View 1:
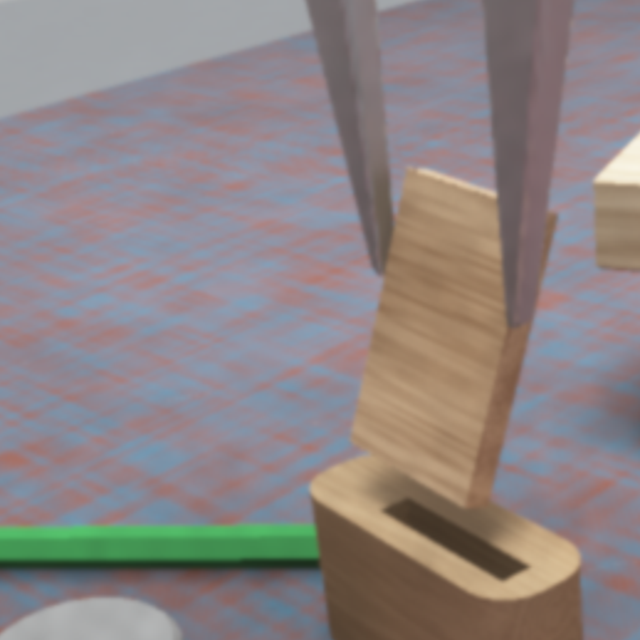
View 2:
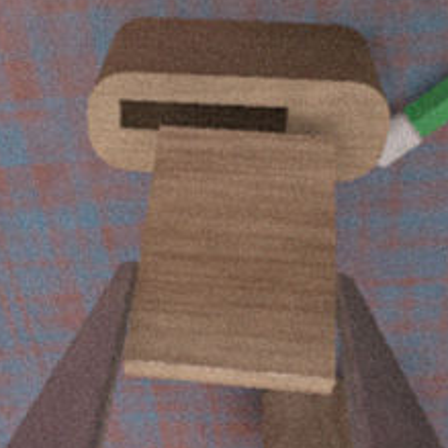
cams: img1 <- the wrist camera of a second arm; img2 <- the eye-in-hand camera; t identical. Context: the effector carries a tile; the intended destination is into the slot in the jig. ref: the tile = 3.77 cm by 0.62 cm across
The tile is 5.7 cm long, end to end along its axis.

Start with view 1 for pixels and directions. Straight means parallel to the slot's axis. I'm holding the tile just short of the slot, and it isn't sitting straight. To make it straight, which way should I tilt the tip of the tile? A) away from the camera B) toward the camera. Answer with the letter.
A

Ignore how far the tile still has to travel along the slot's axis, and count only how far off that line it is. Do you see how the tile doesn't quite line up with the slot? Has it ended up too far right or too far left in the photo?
It's ended up too far left.

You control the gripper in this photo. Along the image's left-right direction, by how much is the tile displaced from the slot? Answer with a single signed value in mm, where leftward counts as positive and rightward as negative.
+6 mm

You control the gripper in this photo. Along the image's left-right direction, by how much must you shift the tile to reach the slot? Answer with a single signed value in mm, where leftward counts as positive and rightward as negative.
-6 mm

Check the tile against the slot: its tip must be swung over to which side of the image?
Right

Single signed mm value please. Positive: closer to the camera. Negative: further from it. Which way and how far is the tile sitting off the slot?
-8
